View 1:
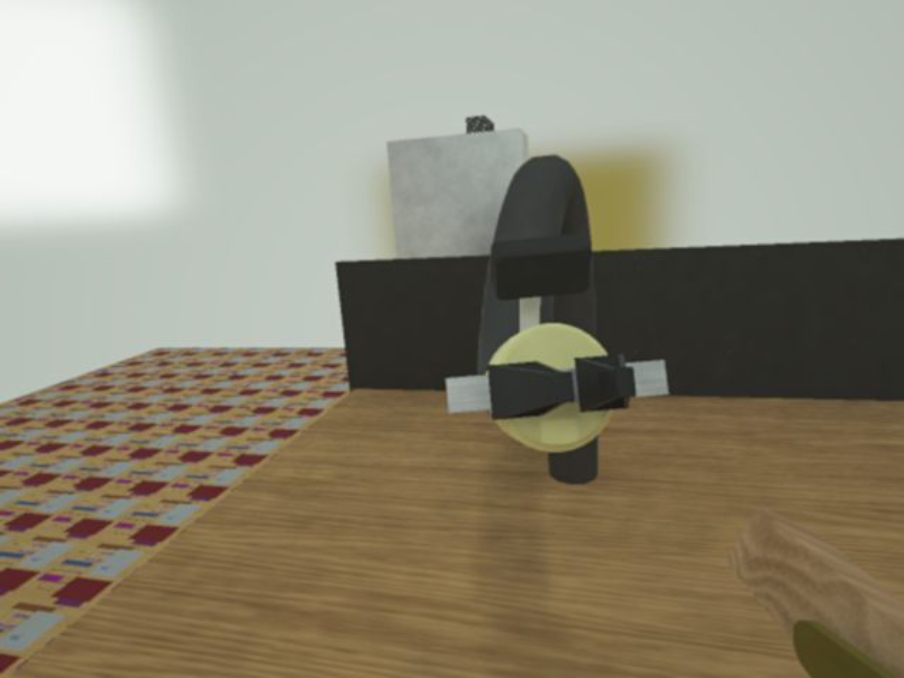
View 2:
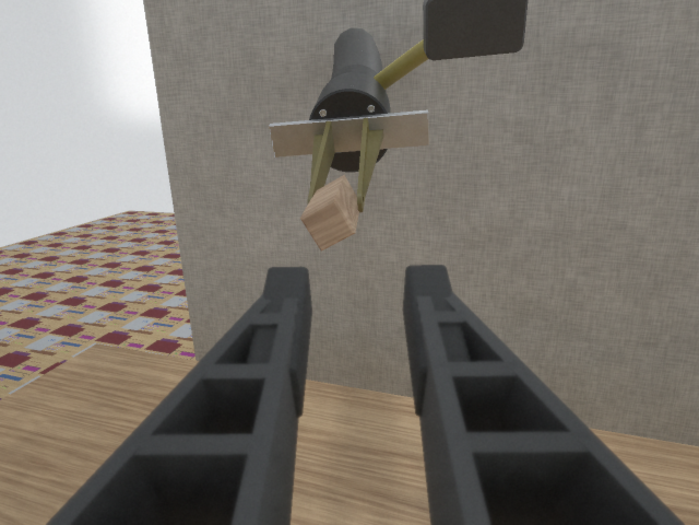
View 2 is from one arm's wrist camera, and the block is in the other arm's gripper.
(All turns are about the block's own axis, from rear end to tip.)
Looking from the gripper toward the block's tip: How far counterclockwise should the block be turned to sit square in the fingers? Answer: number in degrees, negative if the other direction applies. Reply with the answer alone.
25
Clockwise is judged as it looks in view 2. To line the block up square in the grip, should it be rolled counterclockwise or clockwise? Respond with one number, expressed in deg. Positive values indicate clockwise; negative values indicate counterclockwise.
25
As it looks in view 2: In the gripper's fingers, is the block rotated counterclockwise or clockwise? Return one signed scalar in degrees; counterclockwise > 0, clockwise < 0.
25
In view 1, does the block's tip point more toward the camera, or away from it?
away
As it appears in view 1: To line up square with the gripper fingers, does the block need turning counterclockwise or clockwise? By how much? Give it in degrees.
counterclockwise, 25 deg
